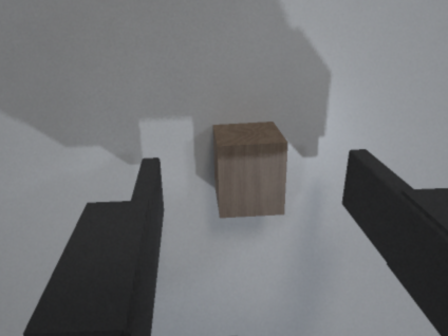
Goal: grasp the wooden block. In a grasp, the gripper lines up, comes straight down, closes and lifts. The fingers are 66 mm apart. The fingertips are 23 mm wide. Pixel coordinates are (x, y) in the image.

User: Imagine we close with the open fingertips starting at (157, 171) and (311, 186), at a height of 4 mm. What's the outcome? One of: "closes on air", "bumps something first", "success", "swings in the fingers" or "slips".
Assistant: success
